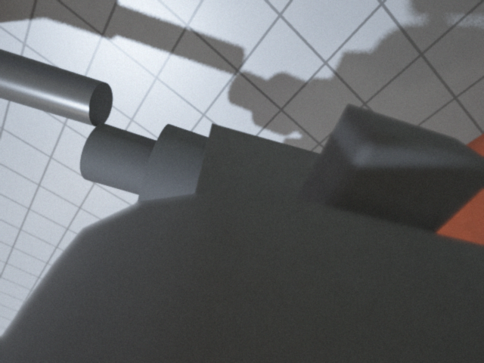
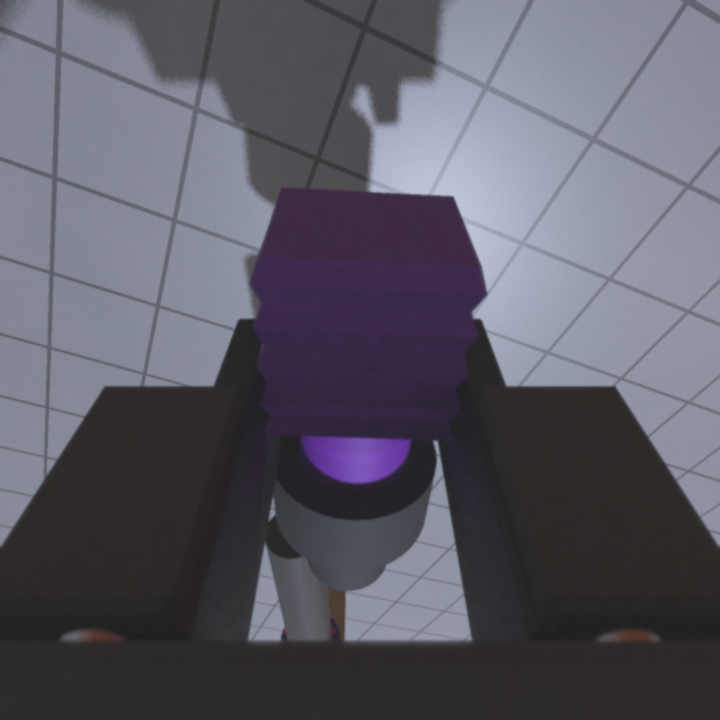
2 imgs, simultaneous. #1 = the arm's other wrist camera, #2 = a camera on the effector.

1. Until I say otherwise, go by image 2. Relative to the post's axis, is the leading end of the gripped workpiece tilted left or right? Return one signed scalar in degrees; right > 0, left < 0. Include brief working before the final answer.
Leading end at (347, 552)
50 mm back along its center line: (358, 379)
If it were straight, that would be at (341, 389)
The difference has a component of 19.0 px right
At about 6.2 px/mm, that's 19.0 / 6.2 = 3.1 mm
Its back end leans asin(3.1 / 50) = 4° that way, so its leading end points left
Answer: -4

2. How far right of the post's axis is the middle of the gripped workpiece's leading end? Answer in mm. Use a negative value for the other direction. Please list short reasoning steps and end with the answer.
Leading end at (347, 552), post at (293, 531)
Gap along the axis ≈ 1.0 mm
Pushed straight on, it lands at (347, 555)
Its miss has a component of 51.8 px right
Scale that way ≈ 4.43 px/mm
Offset = 51.8 / 4.43 = 11.7 mm
Answer: 11.7

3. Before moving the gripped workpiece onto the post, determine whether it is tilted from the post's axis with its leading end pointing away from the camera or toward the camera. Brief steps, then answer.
Leading end at (347, 552)
50 mm back along its center line: (358, 379)
If it were straight, that would be at (341, 389)
The difference has a component of 8.6 px away from the camera
At about 4.3 px/mm, that's 8.6 / 4.3 = 2.0 mm
Its back end leans asin(2.0 / 50) = 2° that way, so its leading end points toward the camera
Answer: toward

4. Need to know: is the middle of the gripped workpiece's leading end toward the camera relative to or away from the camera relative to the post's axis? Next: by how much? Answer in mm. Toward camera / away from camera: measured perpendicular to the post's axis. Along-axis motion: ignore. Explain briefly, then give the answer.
Image 2: leading end at (347, 552), post at (293, 531)
Image 1: leading end at (95, 151), post at (101, 105)
Let g be the gap along the axis, d the offset away from image 2's camera, and s the offset to the right in image 2
s ≈ 11.7 mm
In image 2 it looks -6.7 mm out along the axis: 0.53 g + 0.85 d - 0.07 s = -6.7
In image 1 it looks 1.2 mm out along the axis: 0.9 g + 0.35 d + 0.25 s = 1.2
Solving: g = 1.0 mm, d = -7.6 mm
Answer: toward, 7.6 mm
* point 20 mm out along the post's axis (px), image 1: (168, 125)
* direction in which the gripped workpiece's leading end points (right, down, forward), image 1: [-0.94, -0.30, -0.17]
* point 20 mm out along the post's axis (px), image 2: (284, 479)
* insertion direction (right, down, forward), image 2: [0.00, 0.76, 0.65]
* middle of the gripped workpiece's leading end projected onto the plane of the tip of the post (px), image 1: (92, 150)
